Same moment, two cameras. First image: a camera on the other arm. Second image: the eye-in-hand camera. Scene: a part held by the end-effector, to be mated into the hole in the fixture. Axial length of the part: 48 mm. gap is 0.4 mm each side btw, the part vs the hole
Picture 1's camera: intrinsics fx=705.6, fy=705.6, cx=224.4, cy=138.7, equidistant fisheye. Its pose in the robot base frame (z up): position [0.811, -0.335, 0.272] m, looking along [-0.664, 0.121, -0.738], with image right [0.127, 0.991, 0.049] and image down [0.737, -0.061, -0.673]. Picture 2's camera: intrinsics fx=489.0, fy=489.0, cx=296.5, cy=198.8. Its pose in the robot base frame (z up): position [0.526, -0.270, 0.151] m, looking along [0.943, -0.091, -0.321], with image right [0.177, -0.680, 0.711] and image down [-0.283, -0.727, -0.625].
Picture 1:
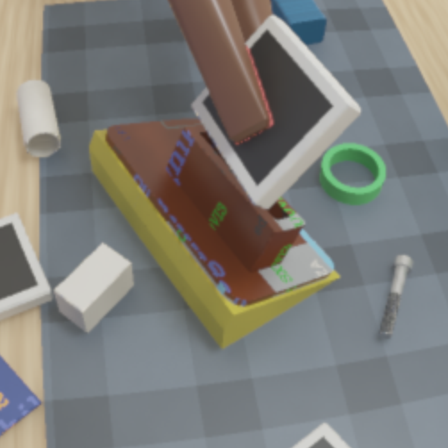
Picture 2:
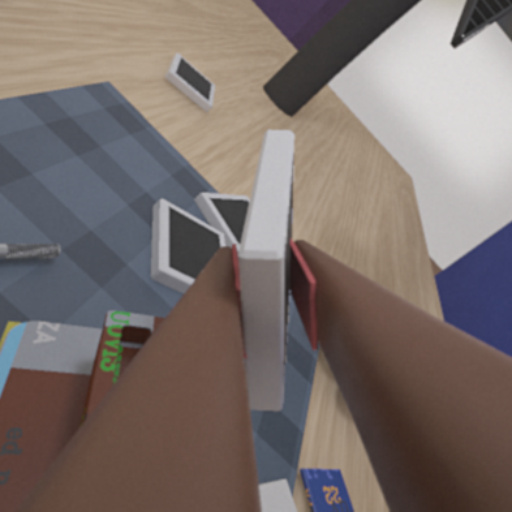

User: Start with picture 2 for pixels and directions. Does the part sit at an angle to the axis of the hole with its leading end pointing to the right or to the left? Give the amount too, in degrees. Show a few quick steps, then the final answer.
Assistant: Leading end at [273, 323]
30 mm back along its center line: [272, 239]
If it were straight, that would be at [314, 246]
The difference has a component of 41.6 px to the left
At about 3.96 px/mm, that's 41.6 / 3.96 = 10.5 mm
Its rear end leans asin(10.5 / 30) = 20° that way, so its leading end points to the right
So: 20° right
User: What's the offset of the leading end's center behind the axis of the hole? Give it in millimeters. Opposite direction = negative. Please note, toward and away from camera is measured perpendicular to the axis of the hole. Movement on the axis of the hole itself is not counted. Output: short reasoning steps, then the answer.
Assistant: Picture 2: leading end at [273, 323], hole at [126, 411]
Picture 1: leading end at [226, 155], hole at [243, 173]
Let g be the gap along the axis, d the offset away from picture 2's camera, and s the offset to the right in picture 2
s ≈ 27.0 mm
In picture 2 it looks 30.4 mm out along the axis: 0.53 g + 0.83 d - 0.15 s = 30.4
In picture 1 it looks 2.9 mm out along the axis: 0.85 g - 0.44 d - 0.3 s = 2.9
Solving: g = 25.9 mm, d = 25.0 mm
So: 25.0
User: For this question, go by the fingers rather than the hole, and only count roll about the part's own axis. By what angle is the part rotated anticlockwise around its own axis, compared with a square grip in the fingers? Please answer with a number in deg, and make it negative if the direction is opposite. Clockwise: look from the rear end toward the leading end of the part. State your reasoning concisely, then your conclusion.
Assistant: Across its leading end, its midline runs from [262, 323] to [284, 324]
Square in the fingers, that would run from [262, 325] to [284, 322]
So it's rolled about 12° clockwise
So: -12
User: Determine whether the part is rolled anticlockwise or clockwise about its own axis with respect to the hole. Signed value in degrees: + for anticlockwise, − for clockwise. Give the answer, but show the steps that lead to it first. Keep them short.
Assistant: Across its leading end, its midline runs from [262, 323] to [284, 324]
Matched to the hole, that would run from [262, 325] to [284, 322]
So it's rolled about 12° clockwise
So: -12
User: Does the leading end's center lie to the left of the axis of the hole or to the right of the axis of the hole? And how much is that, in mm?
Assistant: 27.0 mm right
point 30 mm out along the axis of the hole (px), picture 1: [272, 117]
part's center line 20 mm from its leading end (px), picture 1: [262, 115]
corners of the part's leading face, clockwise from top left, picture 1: [192, 107], [202, 113], [264, 208], [253, 204]
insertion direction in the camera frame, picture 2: [-0.37, 0.78, 0.50]
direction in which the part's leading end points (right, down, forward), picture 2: [-0.02, 0.85, 0.53]
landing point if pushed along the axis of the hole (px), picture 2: [244, 378]
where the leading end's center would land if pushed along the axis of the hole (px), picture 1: [200, 206]
